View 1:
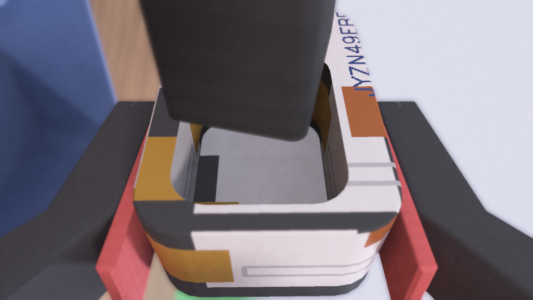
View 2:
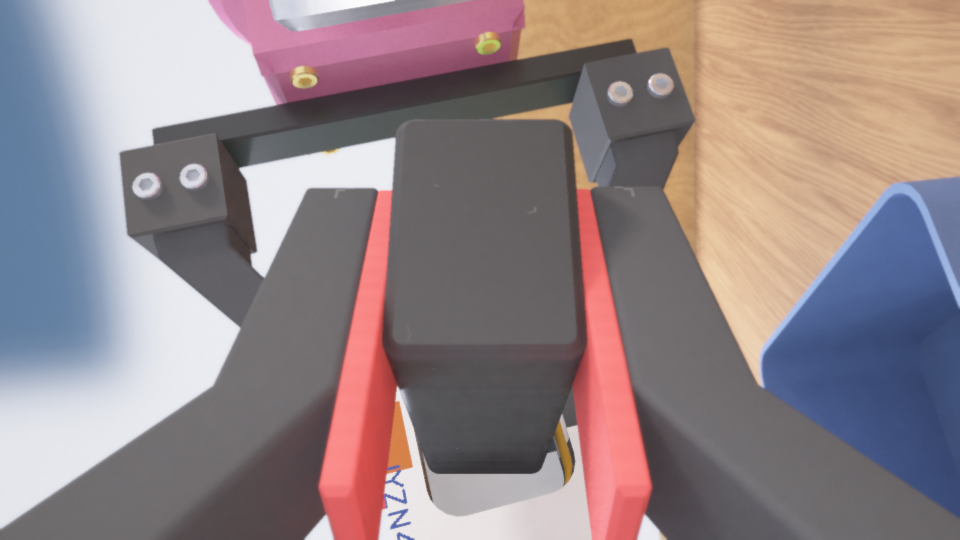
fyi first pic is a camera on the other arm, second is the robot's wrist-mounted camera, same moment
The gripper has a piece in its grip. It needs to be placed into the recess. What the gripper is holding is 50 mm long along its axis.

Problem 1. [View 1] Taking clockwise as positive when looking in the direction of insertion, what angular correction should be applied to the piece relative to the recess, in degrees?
-14°
